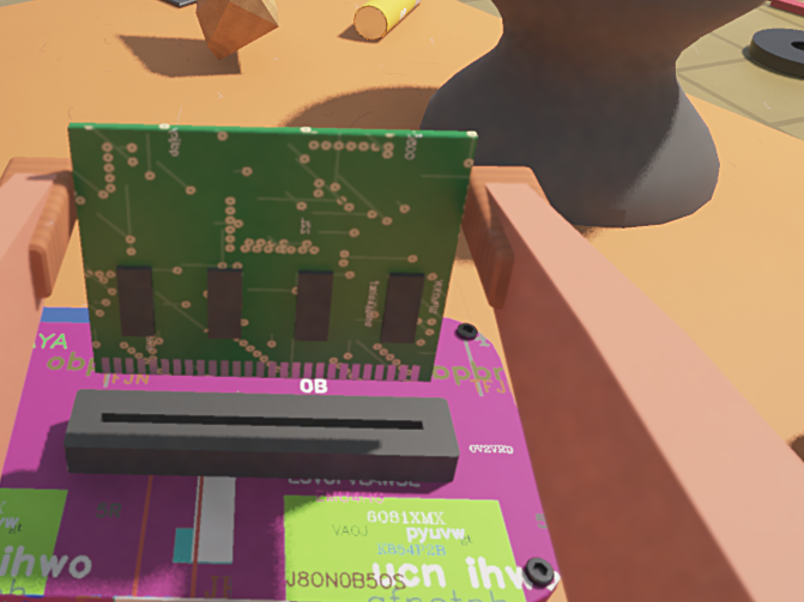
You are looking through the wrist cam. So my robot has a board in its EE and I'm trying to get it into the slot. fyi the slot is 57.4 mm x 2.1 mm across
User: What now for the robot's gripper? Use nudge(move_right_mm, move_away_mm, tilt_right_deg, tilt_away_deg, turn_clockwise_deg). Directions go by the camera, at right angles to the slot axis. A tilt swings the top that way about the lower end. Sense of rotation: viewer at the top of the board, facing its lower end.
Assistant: nudge(0.1, 0.0, 0, 0, 0)
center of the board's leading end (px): [262, 375]
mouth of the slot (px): [261, 421]
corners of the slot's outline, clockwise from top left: [103, 412], [419, 420], [421, 429], [101, 422]
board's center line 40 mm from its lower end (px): [270, 179]
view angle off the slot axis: 40°
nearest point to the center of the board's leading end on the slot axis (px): [263, 375]
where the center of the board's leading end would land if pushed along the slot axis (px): [261, 421]
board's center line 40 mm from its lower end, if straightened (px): [269, 179]
